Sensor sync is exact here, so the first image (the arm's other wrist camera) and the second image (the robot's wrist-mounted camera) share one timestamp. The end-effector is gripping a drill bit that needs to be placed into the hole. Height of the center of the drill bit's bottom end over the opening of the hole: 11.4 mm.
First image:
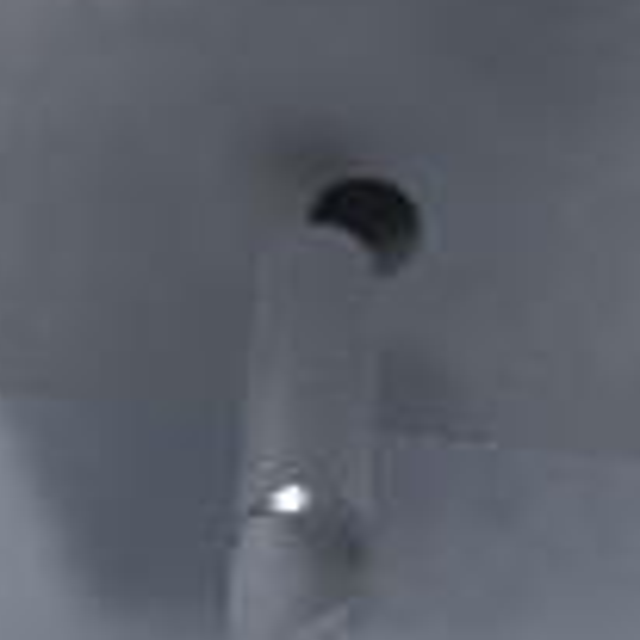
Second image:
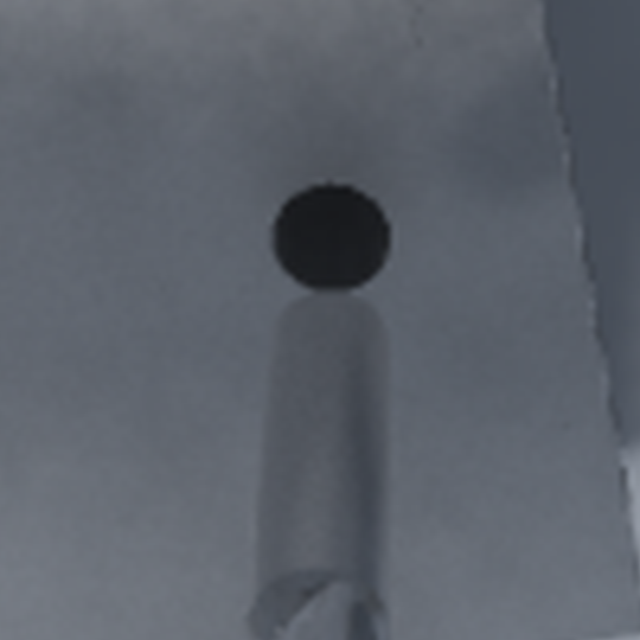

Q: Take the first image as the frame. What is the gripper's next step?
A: Shift the drill bit 3.9 mm to the right and 1.1 mm away from the viewer. Then guide it straight in.
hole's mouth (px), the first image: (364, 229)
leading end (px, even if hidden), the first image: (318, 272)
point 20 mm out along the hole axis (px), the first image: (362, 330)
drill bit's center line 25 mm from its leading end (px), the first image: (310, 412)
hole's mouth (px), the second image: (331, 238)
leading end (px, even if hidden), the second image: (329, 339)
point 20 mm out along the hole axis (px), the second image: (327, 342)
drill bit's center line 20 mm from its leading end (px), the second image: (325, 455)
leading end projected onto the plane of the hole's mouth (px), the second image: (331, 281)
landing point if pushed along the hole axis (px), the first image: (321, 216)
